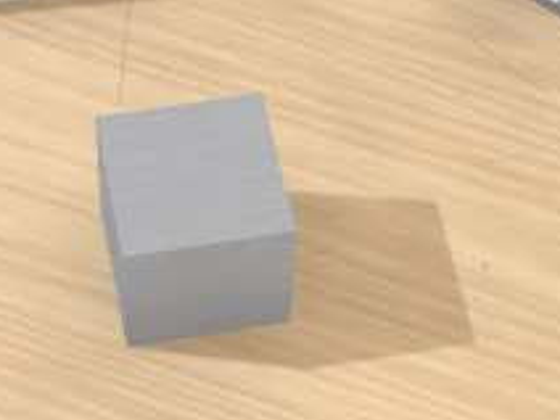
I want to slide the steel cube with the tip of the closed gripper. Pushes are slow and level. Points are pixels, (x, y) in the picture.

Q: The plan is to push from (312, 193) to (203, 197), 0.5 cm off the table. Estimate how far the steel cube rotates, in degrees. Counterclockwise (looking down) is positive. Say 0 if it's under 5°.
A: 34
